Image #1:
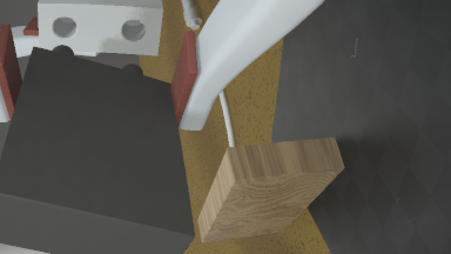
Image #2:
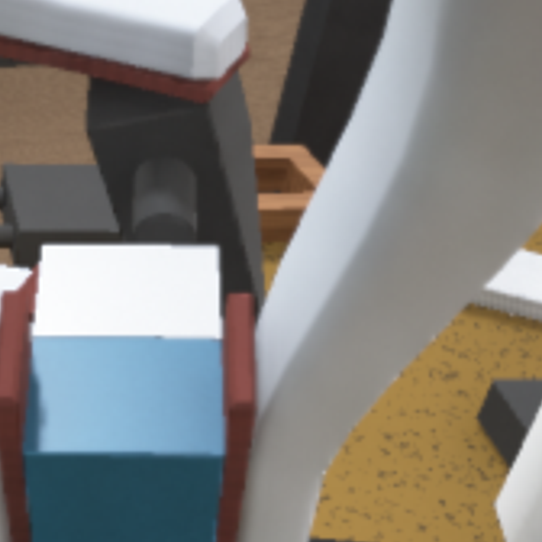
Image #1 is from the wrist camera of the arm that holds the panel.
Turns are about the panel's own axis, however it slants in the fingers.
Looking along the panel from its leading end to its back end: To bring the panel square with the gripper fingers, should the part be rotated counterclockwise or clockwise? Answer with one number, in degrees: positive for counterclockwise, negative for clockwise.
-15
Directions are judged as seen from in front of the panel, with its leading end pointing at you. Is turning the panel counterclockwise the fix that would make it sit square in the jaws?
no
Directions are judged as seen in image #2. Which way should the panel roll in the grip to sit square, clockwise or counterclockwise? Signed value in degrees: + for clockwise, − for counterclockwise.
15
